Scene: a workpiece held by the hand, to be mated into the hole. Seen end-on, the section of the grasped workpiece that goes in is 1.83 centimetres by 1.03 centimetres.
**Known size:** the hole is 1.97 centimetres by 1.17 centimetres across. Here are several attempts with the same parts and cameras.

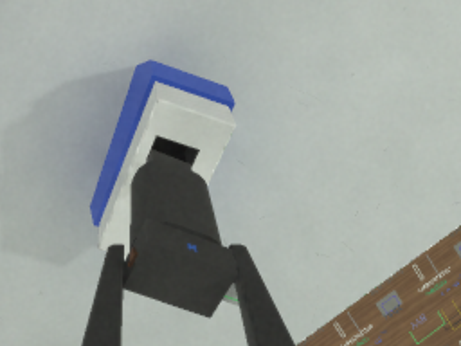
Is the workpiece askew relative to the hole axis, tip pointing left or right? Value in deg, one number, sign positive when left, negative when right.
0
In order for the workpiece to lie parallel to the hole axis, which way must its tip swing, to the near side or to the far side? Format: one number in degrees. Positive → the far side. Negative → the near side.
0
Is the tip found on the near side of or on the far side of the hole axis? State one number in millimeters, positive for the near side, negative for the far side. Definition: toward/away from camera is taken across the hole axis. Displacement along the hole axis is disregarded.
1.8
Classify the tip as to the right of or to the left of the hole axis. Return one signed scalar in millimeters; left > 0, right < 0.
3.5

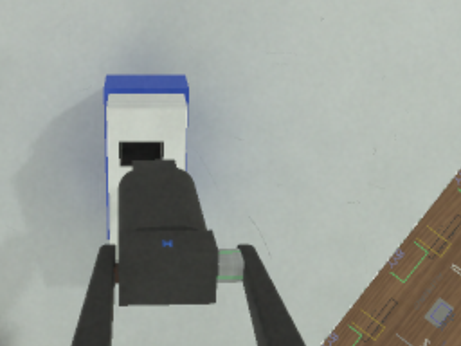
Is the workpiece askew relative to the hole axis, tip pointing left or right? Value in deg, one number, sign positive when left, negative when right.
2
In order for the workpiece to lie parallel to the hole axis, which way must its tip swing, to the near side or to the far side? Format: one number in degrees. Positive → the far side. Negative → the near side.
0
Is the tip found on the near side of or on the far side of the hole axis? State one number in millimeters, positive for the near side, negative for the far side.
4.1
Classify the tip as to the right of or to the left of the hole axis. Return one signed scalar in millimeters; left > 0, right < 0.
-5.3

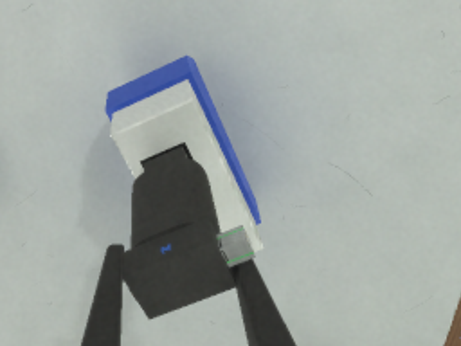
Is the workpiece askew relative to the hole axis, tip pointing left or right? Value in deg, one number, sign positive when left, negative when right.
0
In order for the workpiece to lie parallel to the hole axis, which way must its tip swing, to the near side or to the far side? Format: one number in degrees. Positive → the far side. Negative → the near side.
0
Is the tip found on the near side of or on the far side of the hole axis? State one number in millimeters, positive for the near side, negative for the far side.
0.3
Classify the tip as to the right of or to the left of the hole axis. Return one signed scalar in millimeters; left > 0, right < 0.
0.1
